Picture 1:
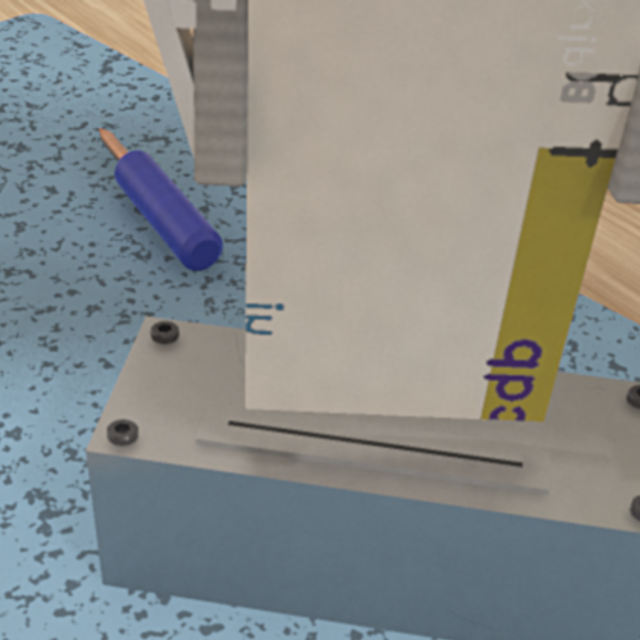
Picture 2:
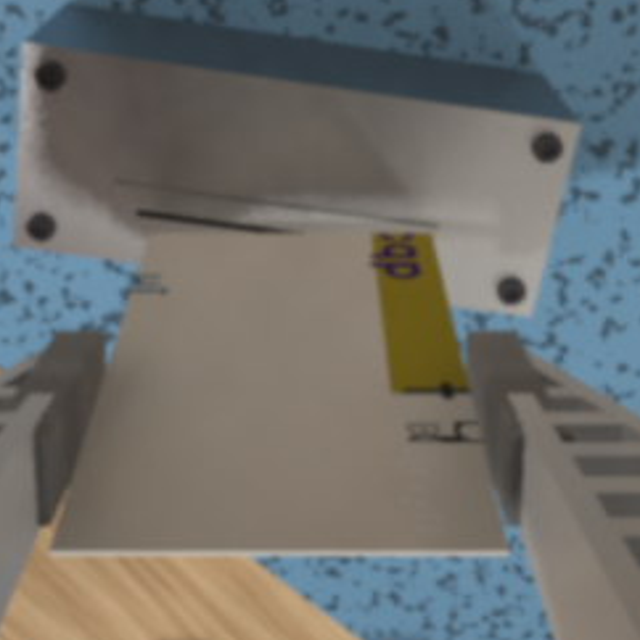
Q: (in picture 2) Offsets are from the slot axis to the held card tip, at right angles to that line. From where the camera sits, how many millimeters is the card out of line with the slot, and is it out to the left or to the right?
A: 3 mm, to the right
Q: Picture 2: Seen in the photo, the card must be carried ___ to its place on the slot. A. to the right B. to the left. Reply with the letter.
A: B
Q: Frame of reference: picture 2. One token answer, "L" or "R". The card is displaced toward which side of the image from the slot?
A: R
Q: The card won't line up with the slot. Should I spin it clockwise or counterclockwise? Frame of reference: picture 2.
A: Spin it 8.6° clockwise.
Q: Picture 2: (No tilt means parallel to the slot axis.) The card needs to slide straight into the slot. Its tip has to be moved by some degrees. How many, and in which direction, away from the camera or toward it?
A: 2.0 degrees, away from the camera.
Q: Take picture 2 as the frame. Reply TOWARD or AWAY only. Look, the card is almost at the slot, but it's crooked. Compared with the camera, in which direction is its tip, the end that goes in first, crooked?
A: TOWARD
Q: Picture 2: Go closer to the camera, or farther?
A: Farther.
